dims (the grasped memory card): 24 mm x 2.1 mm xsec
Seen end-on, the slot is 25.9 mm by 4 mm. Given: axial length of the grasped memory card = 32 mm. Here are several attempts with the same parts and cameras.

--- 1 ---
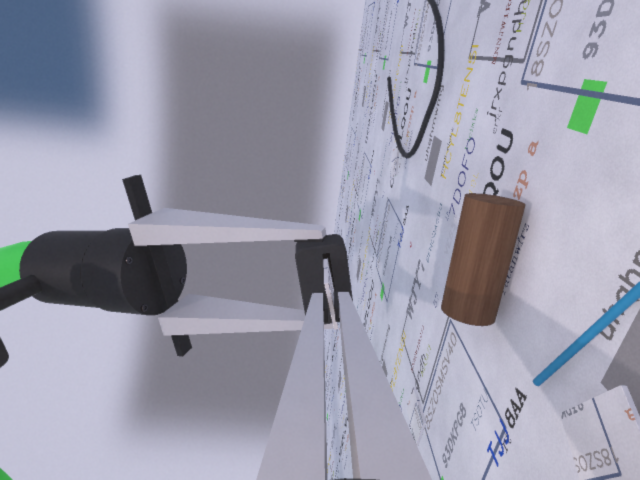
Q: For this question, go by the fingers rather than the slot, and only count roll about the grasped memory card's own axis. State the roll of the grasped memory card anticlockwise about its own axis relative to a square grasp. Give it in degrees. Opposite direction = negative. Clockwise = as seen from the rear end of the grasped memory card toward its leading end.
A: 9

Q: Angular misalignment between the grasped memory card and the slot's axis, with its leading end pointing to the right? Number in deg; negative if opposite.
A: 2

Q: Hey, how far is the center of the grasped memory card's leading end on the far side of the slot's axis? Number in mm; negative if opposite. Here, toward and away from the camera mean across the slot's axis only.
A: 2.1

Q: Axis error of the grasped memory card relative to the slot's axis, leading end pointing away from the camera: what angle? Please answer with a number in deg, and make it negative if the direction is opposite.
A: 3
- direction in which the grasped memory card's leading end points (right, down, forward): [0.00, -0.30, 0.95]

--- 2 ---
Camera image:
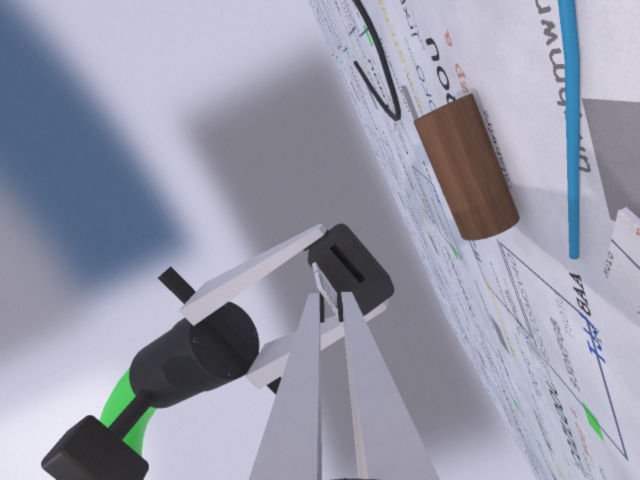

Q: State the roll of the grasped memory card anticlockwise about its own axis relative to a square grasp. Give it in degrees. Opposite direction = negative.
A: 30

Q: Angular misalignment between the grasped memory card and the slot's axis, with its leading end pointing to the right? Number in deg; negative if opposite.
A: -6

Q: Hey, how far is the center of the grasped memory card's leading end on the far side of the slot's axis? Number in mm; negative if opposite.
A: 7.9

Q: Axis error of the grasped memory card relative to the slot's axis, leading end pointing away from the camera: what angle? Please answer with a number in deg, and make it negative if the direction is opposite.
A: -1
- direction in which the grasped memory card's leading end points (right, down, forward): [-0.10, -0.29, 0.95]

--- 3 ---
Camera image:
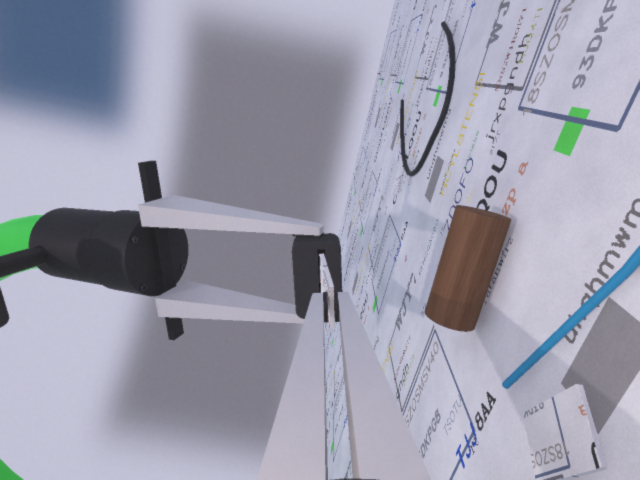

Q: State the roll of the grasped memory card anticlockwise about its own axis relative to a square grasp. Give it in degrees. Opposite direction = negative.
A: -1

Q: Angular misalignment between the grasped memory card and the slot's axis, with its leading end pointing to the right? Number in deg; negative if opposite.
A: -8

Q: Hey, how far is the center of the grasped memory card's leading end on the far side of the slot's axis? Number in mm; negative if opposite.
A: -3.4

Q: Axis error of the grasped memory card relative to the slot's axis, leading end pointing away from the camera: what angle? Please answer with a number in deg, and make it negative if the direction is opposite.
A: -8
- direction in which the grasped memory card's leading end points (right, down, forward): [-0.14, -0.43, 0.89]

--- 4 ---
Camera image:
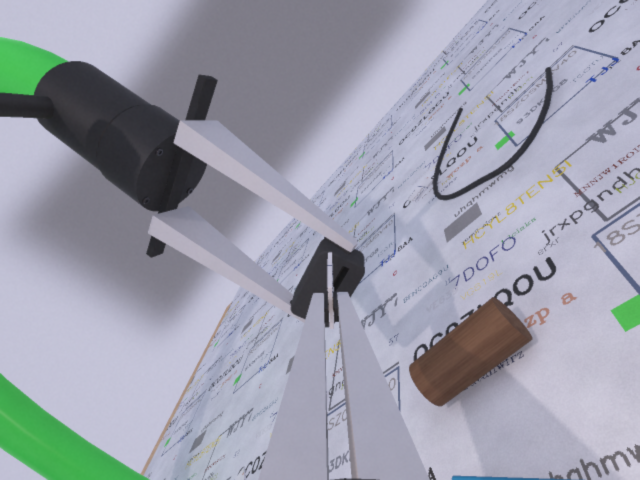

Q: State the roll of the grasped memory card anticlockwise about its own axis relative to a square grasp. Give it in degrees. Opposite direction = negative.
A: 0

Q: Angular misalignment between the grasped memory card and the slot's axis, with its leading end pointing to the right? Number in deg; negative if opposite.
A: -3

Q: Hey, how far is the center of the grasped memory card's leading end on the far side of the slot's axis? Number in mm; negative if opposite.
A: -9.8

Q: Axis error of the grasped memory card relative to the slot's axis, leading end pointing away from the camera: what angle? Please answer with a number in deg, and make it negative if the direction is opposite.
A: 0
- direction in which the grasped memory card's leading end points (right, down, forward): [0.02, -0.46, 0.89]

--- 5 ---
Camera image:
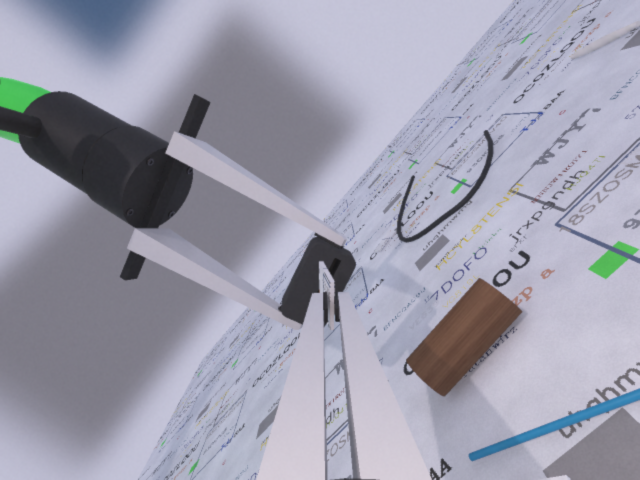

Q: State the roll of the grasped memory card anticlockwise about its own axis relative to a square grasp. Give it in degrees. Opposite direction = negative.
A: -2

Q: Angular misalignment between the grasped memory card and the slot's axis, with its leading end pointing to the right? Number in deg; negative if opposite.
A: -6

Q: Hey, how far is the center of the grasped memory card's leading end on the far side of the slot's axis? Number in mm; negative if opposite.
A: -1.0

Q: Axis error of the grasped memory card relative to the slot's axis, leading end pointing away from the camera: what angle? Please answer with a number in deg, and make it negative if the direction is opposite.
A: -3
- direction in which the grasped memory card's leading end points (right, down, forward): [-0.15, -0.23, 0.96]

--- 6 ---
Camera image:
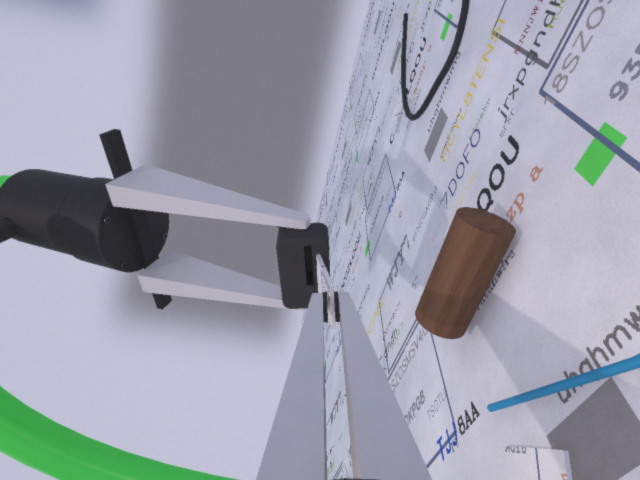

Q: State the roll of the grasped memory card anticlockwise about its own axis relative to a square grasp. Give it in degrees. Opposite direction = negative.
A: 1

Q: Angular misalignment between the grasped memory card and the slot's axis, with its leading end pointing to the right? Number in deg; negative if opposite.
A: -11

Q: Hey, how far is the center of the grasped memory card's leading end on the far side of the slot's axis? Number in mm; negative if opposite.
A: 4.0

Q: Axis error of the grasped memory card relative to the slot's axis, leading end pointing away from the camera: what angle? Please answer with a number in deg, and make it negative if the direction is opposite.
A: 7
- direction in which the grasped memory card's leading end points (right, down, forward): [-0.20, -0.42, 0.89]

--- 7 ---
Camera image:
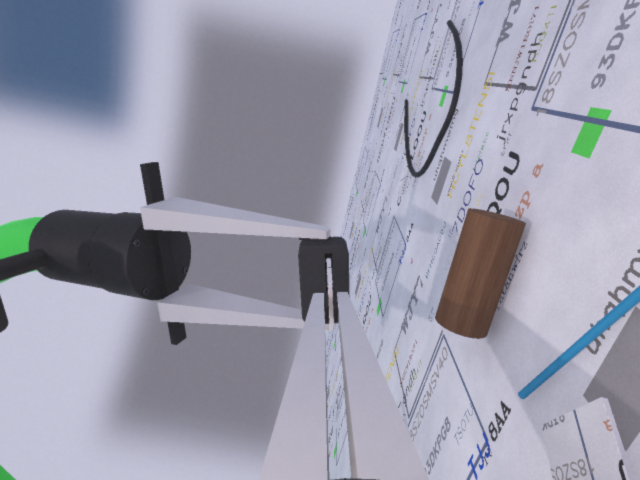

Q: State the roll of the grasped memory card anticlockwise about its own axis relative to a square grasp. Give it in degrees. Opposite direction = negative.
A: 0

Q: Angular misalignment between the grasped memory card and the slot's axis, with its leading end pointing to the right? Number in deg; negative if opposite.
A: 0

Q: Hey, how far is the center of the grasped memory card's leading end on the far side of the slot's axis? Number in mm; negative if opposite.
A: 0.0

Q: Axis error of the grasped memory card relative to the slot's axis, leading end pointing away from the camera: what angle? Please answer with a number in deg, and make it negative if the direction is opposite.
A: 0
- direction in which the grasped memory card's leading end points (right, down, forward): [0.00, -0.30, 0.95]

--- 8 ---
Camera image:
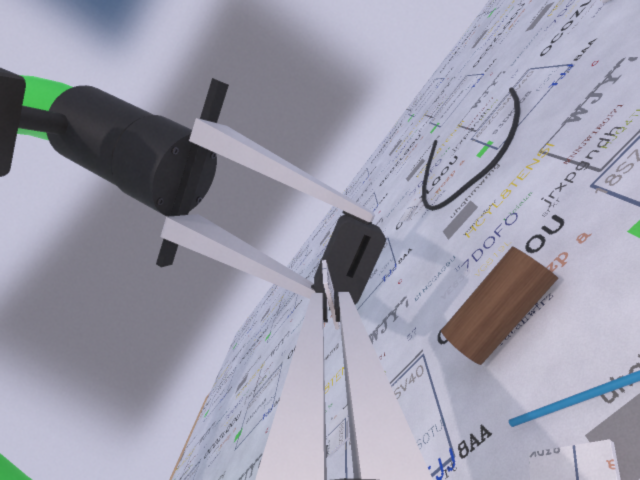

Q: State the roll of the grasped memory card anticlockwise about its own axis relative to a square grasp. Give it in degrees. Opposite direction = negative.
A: 11

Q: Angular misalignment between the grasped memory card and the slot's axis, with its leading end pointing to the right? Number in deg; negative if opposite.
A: 0

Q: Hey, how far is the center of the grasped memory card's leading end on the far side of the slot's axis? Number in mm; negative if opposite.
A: 6.3

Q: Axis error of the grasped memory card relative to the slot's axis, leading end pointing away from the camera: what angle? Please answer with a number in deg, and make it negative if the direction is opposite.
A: 0
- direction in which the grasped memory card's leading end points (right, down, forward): [-0.01, -0.28, 0.96]
